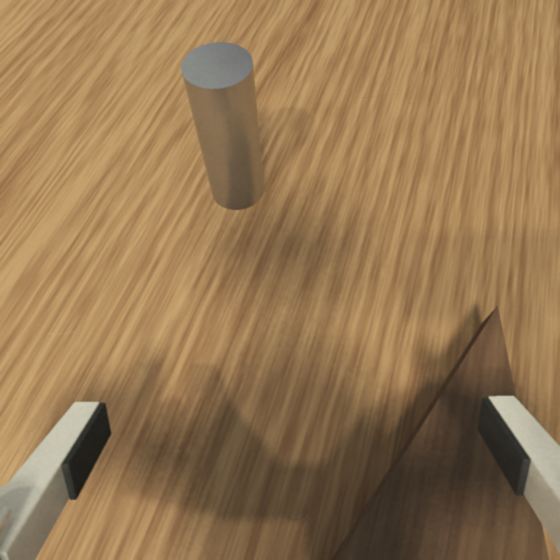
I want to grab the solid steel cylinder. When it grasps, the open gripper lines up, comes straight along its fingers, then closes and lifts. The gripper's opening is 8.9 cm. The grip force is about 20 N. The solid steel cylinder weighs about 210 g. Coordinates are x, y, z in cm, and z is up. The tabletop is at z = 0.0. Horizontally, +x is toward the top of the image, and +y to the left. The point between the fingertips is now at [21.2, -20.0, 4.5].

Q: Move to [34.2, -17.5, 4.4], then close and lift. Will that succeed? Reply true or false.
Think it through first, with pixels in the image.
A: Open fingertips: [107, 70] and [339, 63]
Their height above the table: 4.4 cm
Way in: clear.
The fingers overlap it by 3.2 cm from their tips.
Width at the pads: 2.1 cm
Once gripped, the pads press on it about 10° from head-on.
Weight: about 210 g
Center of mass: [229, 136]
The pads can hold that.
Answer: true

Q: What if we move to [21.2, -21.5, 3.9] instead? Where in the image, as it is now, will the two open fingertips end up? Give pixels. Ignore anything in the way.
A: [175, 422] and [529, 418]
